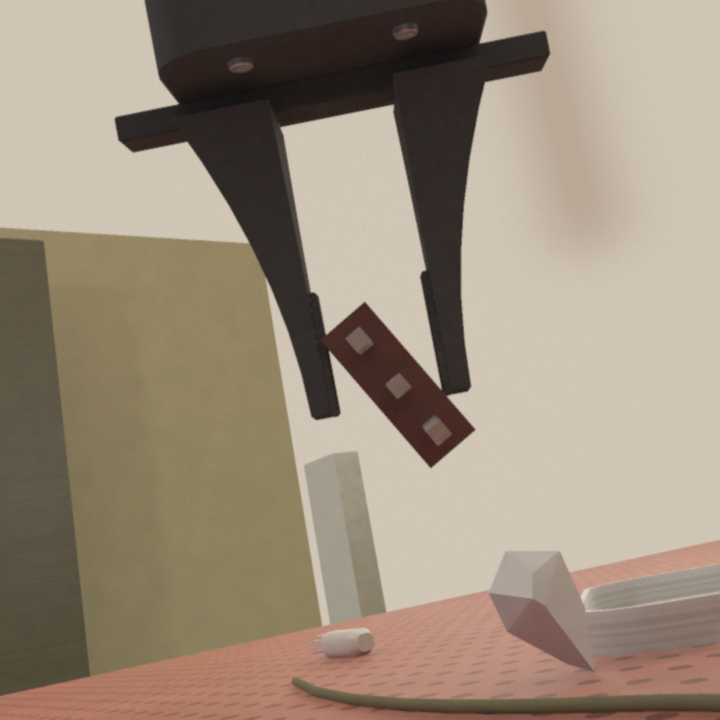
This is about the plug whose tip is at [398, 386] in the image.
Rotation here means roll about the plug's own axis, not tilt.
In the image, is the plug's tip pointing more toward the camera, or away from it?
toward
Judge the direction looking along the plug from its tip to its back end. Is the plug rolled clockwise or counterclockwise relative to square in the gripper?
counterclockwise
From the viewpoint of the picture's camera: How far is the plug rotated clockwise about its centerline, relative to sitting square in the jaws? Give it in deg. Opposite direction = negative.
-30.0
